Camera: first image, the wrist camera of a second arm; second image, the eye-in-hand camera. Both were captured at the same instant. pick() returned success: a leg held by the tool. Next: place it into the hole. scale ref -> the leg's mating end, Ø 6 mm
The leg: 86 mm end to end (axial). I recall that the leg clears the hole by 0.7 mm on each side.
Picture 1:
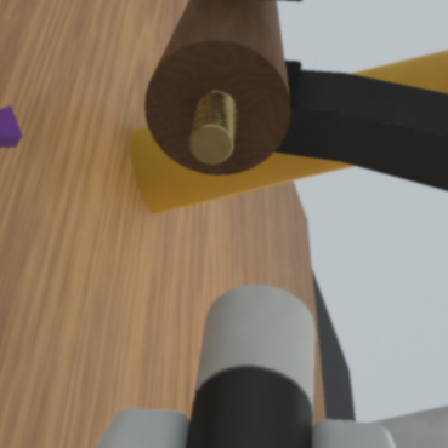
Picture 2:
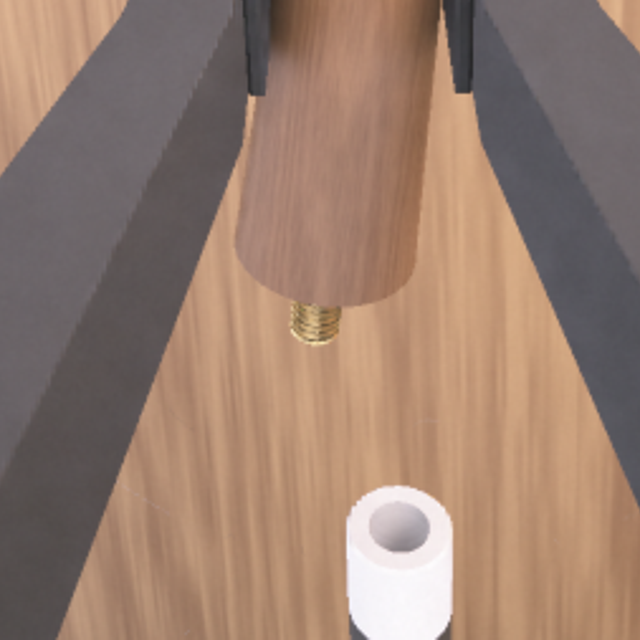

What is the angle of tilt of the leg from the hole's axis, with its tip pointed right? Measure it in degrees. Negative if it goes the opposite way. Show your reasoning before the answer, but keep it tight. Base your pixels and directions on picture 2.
Tip at [314, 329]
30 mm back along its center line: [341, 112]
If it were straight, that would be at [304, 115]
The difference has a component of 36.9 px right
At about 9.14 px/mm, that's 36.9 / 9.14 = 4.0 mm
Its tail end leans asin(4.0 / 30) = 8° that way, so its tip points left
=> -8
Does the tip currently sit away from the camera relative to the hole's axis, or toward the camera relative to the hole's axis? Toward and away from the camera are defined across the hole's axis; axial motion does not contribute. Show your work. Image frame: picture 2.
Picture 2: tip at [314, 329], hole at [399, 526]
Picture 1: tip at [211, 144], hole at [260, 325]
Let g be the gap along the axis, d the offset away from picture 2's camera, and s the offset to the right in picture 2
s ≈ -9.5 mm
In picture 2 it looks 20.9 mm out along the axis: 0.65 g + 0.76 d + 0.03 s = 20.9
In picture 1 it looks -8.5 mm across the axis (right is positive): -1.0 d + 0.03 s = -8.5
Solving: g = 23.0 mm, d = 8.2 mm
=> away
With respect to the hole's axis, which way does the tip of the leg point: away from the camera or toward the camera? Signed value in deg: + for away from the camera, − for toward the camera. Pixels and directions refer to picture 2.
-2
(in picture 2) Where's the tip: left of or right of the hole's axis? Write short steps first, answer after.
Tip at [314, 329], hole at [399, 526]
Gap along the axis ≈ 23.0 mm
Pushed straight in, it lands at [320, 471]
Its miss has a component of 77.2 px left
Scale that way ≈ 8.16 px/mm
Offset = 77.2 / 8.16 = 9.5 mm
=> left
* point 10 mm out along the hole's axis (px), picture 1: [265, 270]
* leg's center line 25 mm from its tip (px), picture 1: [222, 76]
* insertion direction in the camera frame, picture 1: [-0.10, 0.43, -0.90]
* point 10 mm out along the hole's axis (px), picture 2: [398, 465]
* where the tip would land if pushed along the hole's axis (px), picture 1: [190, 254]
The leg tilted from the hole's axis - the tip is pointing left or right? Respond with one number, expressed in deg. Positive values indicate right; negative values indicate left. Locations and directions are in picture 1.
1
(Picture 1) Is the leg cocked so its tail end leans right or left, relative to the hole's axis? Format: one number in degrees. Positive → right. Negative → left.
-1
